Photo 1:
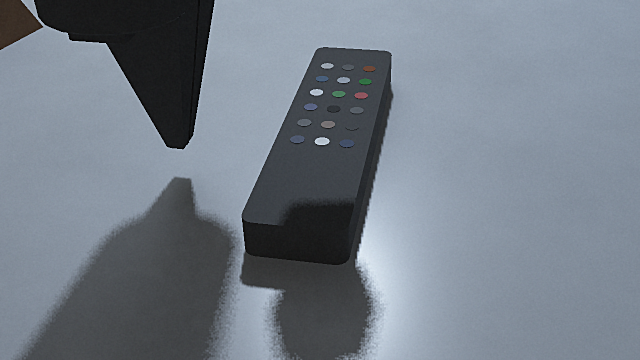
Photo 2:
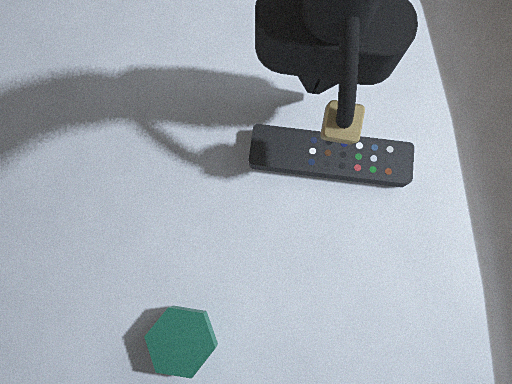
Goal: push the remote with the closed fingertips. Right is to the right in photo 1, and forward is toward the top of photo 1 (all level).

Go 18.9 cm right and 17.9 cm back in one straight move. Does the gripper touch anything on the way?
Yes
